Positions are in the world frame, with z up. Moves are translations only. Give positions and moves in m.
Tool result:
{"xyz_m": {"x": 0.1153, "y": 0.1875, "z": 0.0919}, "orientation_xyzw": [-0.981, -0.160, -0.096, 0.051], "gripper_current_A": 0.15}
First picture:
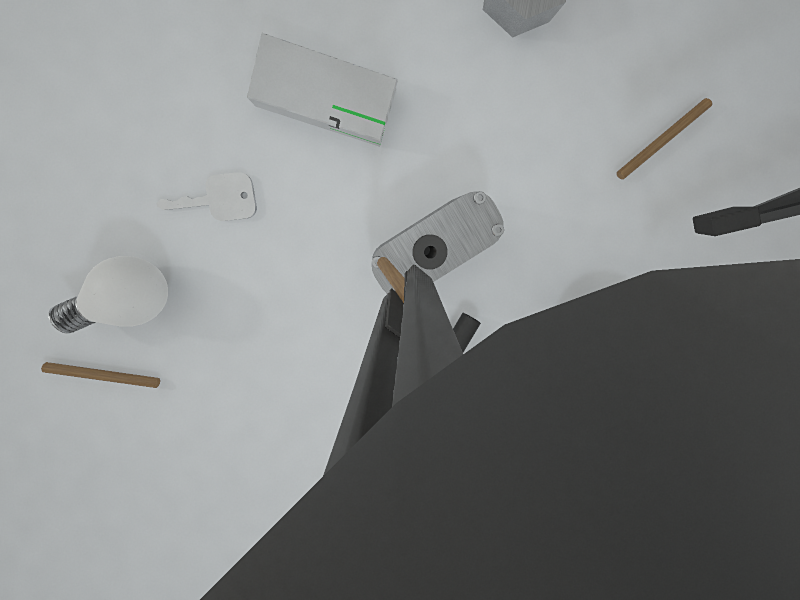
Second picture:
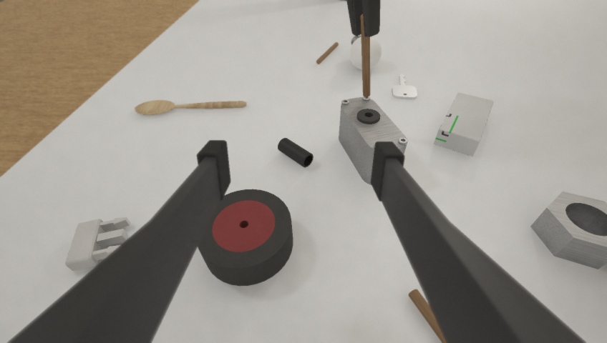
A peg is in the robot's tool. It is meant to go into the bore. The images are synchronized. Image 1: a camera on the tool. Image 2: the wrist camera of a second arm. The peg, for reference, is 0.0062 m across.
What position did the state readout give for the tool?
{"x": 0.1153, "y": 0.1875, "z": 0.0919}

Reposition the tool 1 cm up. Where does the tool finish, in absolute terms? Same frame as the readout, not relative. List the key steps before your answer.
Now at {"x": 0.1153, "y": 0.1875, "z": 0.0919}
Move by {"x": 0.0000, "y": 0.0000, "z": 0.0100}
x: 0.1153 + 0.0000 = 0.1153
y: 0.1875 + 0.0000 = 0.1875
z: 0.0919 + 0.0100 = 0.1019
Answer: {"x": 0.1153, "y": 0.1875, "z": 0.1019}
